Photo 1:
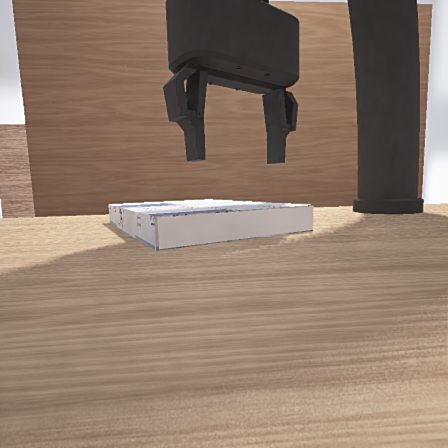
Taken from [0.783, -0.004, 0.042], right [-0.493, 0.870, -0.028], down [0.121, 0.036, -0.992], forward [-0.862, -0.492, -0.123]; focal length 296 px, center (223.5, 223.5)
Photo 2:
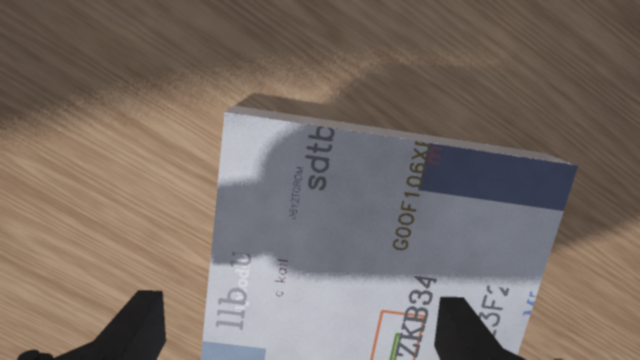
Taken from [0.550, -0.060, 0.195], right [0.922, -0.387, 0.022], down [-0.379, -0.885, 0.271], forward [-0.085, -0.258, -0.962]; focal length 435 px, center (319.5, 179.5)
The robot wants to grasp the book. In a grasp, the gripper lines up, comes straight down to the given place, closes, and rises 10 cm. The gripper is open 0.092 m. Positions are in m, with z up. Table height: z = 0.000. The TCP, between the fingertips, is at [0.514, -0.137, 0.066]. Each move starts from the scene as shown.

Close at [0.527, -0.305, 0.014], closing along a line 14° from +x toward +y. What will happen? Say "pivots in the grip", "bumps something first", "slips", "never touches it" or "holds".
slips

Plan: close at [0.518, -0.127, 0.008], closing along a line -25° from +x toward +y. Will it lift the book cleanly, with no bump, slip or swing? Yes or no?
No

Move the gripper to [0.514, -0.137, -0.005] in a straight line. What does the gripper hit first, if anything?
The book

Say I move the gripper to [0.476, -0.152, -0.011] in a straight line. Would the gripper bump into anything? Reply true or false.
true

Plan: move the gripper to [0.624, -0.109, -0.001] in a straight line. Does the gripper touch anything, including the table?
Yes
